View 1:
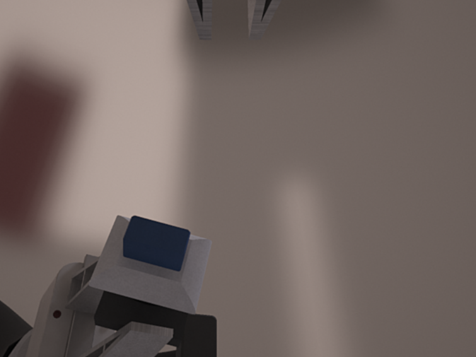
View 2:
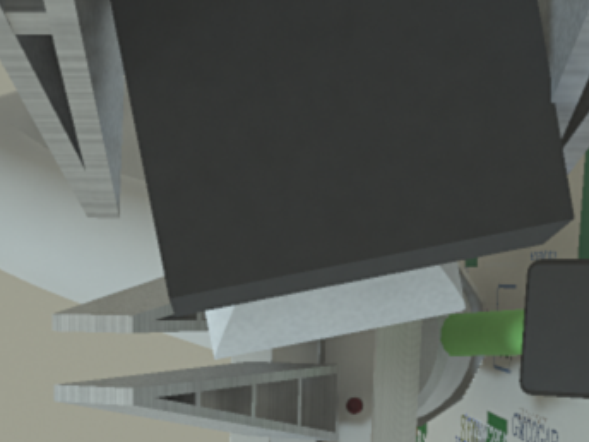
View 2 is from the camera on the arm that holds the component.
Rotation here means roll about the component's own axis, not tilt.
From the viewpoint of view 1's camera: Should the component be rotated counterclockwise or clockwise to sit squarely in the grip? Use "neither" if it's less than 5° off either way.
Counterclockwise
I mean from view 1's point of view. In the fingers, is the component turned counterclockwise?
No
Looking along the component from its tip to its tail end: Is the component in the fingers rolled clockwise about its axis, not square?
Yes
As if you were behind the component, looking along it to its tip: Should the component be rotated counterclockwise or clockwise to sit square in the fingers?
Clockwise
